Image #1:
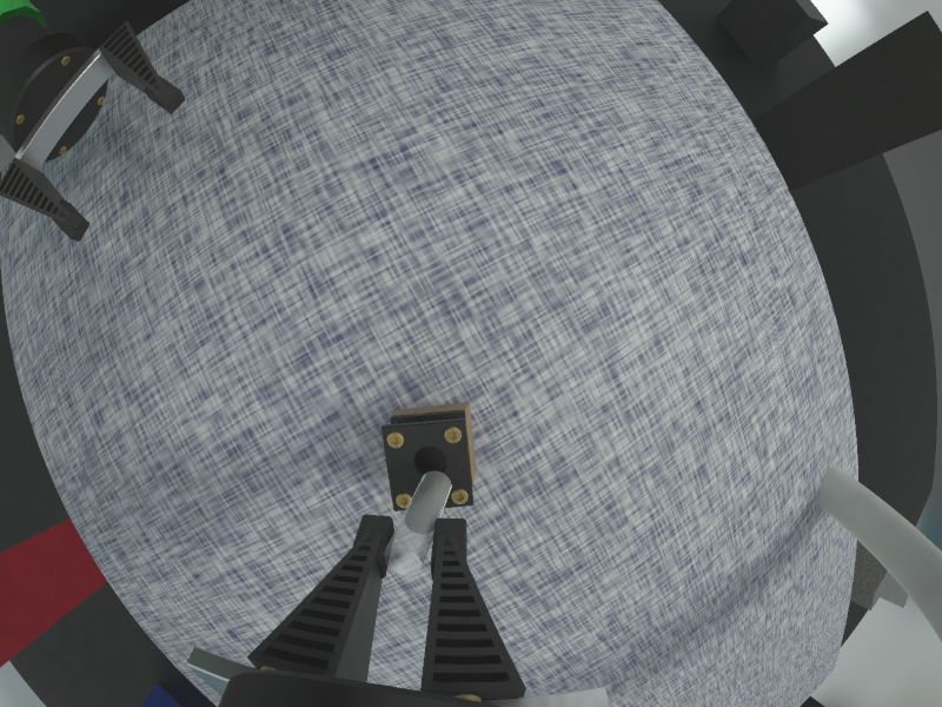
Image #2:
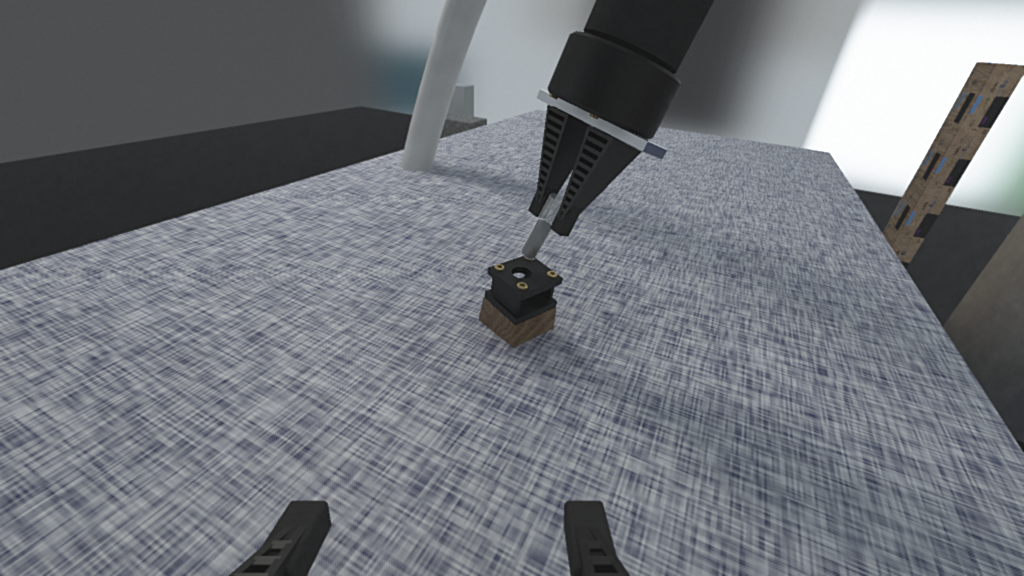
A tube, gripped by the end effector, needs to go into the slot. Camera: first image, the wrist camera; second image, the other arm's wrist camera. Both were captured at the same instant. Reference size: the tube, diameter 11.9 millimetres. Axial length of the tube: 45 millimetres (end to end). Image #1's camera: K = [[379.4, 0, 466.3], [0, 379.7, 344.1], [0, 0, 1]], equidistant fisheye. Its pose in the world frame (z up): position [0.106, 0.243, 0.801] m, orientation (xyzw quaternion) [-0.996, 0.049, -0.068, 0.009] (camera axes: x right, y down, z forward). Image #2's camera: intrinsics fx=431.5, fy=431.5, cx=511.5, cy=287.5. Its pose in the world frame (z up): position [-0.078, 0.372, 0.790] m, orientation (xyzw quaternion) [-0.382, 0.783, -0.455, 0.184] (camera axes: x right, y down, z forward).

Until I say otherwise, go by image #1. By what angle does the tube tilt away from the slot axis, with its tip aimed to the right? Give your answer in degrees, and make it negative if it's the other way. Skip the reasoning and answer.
7
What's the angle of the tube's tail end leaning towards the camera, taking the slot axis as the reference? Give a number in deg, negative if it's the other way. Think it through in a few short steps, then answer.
Tip at [436, 482]
30 mm back along its center line: [416, 530]
If it were straight, that would be at [431, 514]
The difference has a component of 20.6 px further from the camera
At about 2.72 px/mm, that's 20.6 / 2.72 = 7.6 mm
Its tail end leans asin(7.6 / 30) = 15° that way, so its tip points nearer to the camera
Answer: -15
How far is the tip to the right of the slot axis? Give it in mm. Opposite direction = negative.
4.4
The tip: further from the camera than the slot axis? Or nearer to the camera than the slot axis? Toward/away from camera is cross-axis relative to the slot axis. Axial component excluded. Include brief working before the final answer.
Image #1: tip at [436, 482], slot at [430, 462]
Image #2: tip at [527, 255], slot at [521, 272]
Let g be the gap along the axis, d the offset away from image #1's camera, and s the offset to the right in image #1
s ≈ 4.4 mm
In image #1 it looks 7.1 mm out along the axis: 0.3 g + 0.95 d - 0.04 s = 7.1
In image #2 it looks 12.1 mm out along the axis: 0.83 g + 0.26 d + 0.49 s = 12.1
Solving: g = 10.6 mm, d = 4.3 mm
Answer: Further
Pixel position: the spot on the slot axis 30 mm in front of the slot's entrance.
[423, 487]
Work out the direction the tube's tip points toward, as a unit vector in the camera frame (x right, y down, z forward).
[0.16, -0.21, 0.97]
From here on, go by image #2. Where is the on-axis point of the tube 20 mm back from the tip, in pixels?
[540, 231]
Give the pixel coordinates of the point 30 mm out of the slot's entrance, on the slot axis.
[528, 233]
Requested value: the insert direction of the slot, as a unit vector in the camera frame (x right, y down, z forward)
[-0.13, 0.80, 0.59]
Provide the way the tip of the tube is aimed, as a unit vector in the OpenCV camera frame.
[-0.41, 0.72, 0.56]
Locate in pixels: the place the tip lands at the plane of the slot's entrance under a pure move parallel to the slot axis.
[525, 268]
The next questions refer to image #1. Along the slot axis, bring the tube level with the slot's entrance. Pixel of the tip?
[438, 474]
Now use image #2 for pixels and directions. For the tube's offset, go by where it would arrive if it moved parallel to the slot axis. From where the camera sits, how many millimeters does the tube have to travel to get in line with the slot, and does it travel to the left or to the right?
1.7 mm, to the left
